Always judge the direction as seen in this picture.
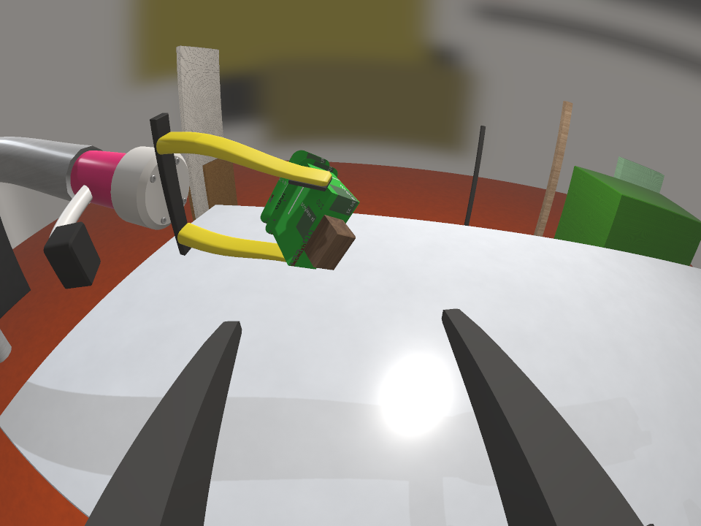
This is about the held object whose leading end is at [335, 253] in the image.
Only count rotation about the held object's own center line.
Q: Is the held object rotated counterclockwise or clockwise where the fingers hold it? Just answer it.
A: clockwise
